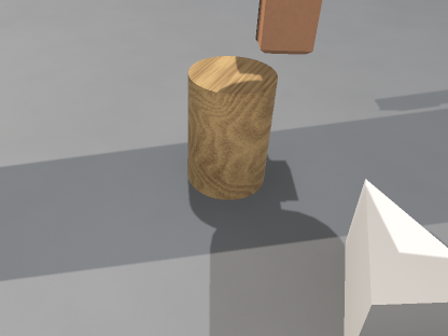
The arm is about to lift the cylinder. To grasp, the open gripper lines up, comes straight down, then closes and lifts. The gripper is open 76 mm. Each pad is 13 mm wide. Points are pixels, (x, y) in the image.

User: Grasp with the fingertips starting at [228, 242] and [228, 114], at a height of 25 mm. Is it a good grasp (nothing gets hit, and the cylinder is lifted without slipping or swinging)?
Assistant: No.
